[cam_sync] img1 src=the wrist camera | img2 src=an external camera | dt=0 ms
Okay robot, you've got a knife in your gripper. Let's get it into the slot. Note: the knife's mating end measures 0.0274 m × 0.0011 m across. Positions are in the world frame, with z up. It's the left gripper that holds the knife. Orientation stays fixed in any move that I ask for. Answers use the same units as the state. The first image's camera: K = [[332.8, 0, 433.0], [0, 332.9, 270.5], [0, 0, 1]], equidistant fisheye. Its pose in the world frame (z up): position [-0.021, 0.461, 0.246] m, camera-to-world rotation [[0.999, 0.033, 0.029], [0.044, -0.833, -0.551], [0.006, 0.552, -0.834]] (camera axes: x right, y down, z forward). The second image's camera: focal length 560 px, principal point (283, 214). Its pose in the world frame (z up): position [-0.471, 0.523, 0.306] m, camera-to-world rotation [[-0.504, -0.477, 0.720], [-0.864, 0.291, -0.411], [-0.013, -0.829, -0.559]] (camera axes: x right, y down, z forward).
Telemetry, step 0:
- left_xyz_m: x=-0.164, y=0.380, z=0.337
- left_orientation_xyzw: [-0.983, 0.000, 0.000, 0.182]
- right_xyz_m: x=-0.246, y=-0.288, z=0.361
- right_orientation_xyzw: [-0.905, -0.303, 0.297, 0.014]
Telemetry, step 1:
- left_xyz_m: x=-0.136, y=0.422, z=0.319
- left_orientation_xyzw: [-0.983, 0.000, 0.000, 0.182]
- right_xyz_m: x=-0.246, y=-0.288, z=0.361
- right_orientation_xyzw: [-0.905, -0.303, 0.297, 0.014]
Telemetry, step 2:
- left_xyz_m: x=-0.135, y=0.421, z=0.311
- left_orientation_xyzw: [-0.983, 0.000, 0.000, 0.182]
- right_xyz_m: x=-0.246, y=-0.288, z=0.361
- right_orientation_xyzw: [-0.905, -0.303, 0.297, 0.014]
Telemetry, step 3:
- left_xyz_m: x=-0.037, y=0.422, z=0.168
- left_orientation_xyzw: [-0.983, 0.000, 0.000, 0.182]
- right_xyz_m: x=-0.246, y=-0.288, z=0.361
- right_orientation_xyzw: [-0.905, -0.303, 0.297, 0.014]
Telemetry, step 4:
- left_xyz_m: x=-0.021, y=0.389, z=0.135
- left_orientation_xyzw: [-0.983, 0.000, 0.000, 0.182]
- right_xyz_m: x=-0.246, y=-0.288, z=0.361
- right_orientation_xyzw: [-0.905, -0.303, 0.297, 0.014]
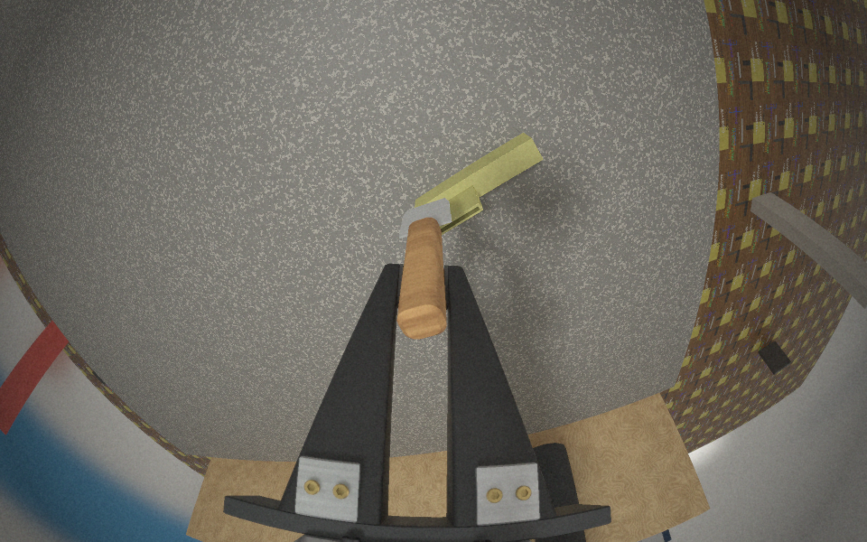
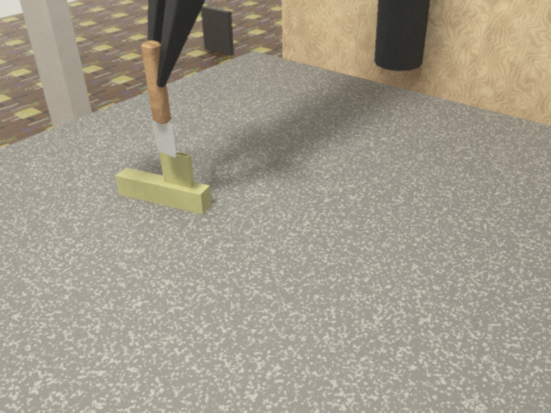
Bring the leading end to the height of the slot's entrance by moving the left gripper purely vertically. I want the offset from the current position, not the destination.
x=0.000, y=0.000, z=-0.012

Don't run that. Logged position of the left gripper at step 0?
x=-0.164, y=0.380, z=0.337

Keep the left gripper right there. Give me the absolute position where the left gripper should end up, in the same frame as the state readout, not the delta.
x=-0.021, y=0.389, z=0.135
